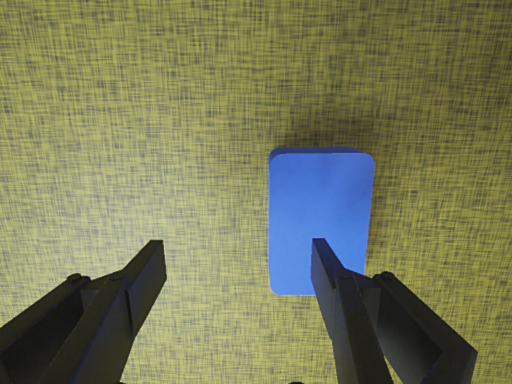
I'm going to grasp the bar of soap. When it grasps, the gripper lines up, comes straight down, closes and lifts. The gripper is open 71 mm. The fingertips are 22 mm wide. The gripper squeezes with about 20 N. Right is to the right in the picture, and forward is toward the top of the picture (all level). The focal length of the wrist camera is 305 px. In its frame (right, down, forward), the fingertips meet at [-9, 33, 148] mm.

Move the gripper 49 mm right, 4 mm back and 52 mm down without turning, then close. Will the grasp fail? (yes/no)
no

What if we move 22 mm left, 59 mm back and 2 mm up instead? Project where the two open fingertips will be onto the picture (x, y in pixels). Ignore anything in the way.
[131, 361] and [264, 361]

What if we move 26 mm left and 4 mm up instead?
[108, 263] and [258, 262]

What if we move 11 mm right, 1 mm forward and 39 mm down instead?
[201, 227] and [317, 226]

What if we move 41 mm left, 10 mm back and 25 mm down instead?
[108, 254] and [232, 253]
